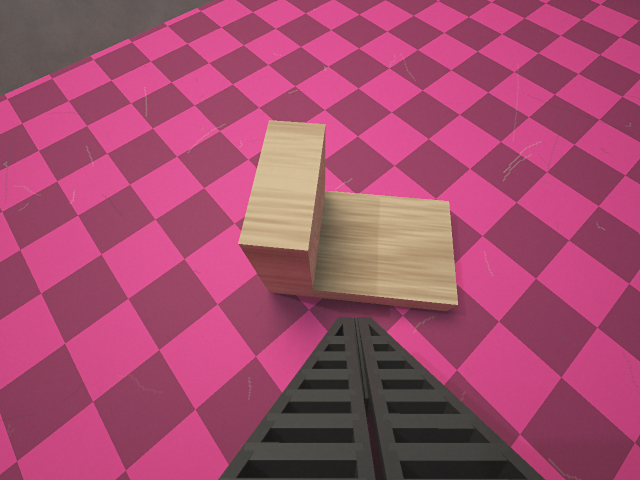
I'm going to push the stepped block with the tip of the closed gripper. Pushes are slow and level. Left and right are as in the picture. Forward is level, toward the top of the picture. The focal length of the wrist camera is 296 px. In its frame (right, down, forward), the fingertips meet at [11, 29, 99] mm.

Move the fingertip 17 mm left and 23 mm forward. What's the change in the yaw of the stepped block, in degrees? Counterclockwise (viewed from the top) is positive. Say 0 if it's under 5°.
-8
